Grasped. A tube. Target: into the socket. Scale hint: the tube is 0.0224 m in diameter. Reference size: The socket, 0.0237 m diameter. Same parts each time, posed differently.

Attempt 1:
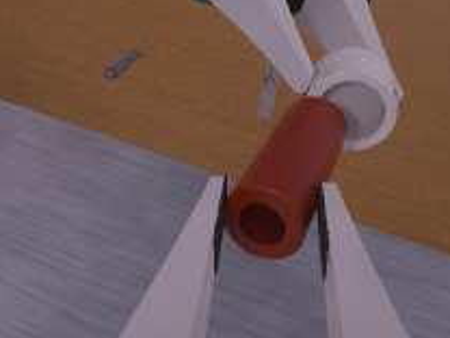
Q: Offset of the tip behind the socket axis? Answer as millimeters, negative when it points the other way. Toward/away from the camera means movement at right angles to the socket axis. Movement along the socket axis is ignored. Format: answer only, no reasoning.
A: 1.4
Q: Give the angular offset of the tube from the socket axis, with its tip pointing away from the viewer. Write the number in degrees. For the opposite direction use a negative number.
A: 1
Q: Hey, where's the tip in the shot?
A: [315, 126]
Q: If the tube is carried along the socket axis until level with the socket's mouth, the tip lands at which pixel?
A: [316, 113]

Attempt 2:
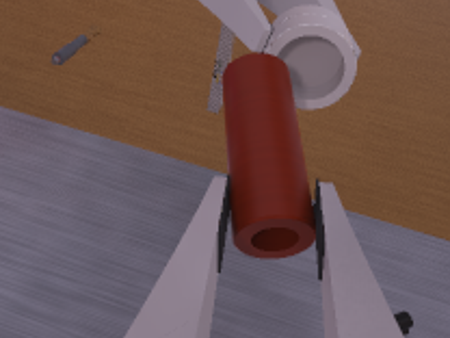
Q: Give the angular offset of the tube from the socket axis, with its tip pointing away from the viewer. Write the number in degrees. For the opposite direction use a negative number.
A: -23
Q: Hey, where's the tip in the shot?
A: [255, 77]
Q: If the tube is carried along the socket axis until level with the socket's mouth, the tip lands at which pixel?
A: [257, 67]

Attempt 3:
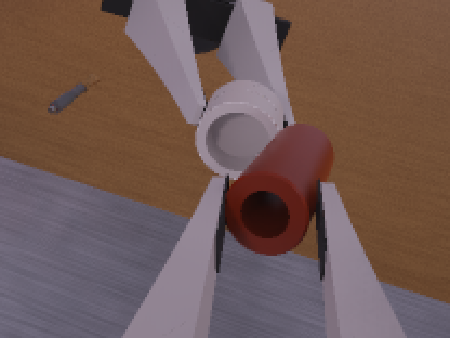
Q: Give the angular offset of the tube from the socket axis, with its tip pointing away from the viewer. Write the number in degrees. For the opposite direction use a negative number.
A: 10
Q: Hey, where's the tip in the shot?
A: [301, 154]
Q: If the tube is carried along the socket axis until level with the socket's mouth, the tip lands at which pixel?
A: [301, 147]

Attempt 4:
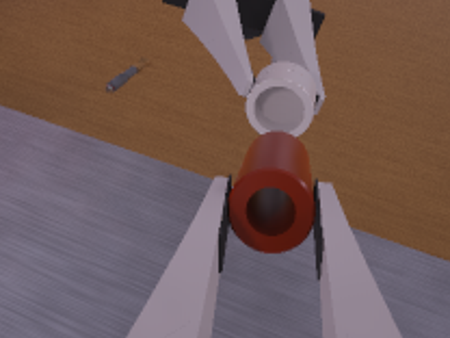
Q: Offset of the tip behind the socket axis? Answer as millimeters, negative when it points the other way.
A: -10.0
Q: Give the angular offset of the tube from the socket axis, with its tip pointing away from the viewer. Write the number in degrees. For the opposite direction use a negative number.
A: 17
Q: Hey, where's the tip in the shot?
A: [277, 162]
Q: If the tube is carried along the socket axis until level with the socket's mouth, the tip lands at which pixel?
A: [294, 93]

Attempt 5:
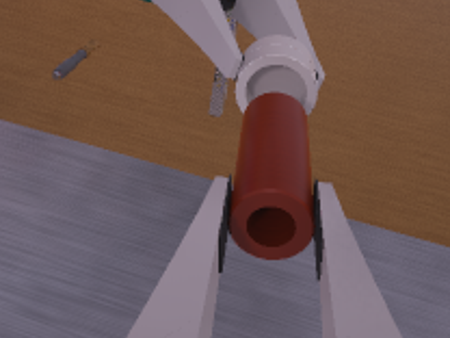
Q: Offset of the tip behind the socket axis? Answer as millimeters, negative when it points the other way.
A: 0.0
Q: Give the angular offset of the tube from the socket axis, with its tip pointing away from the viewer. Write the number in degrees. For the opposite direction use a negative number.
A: 0
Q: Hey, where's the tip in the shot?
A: [274, 121]
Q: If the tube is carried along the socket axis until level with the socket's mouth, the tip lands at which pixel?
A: [275, 93]

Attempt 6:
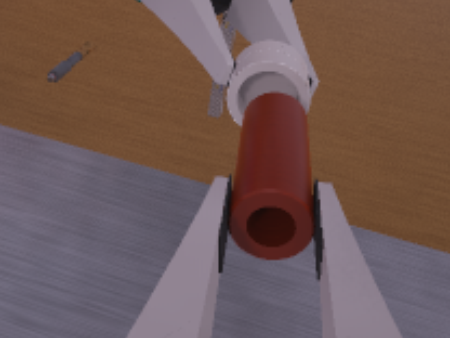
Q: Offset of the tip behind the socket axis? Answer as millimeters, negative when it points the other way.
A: -0.4
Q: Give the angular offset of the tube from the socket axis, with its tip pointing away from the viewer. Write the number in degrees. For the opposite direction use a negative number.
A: 0
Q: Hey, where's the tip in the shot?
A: [274, 121]
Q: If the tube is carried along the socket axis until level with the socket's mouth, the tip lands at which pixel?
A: [275, 99]

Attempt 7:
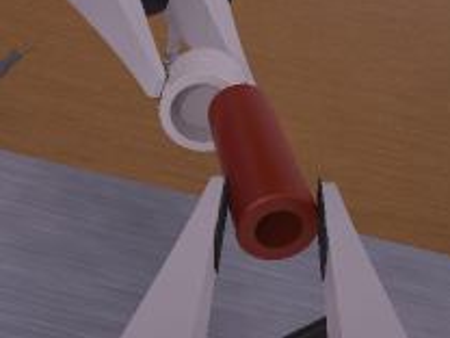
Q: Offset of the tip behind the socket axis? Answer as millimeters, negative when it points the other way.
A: -3.2
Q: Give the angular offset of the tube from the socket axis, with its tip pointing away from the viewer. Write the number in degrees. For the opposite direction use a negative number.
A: -3
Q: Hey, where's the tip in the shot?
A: [239, 112]
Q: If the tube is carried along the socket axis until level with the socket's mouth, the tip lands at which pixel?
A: [239, 106]

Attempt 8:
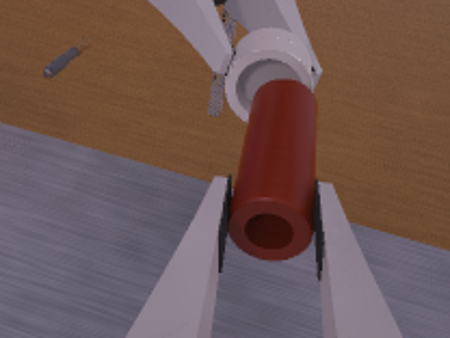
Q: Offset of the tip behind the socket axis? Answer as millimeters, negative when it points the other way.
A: 1.8
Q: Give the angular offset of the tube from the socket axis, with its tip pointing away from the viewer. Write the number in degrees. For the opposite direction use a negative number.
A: -7
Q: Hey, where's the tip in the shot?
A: [284, 106]
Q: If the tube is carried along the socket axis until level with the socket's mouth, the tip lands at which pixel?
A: [284, 95]
